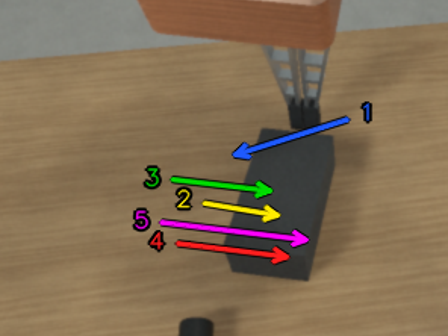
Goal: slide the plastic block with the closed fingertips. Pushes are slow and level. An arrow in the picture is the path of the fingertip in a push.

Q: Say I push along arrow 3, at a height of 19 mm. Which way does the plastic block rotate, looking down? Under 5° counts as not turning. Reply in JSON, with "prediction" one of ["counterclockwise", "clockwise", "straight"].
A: {"prediction": "straight"}
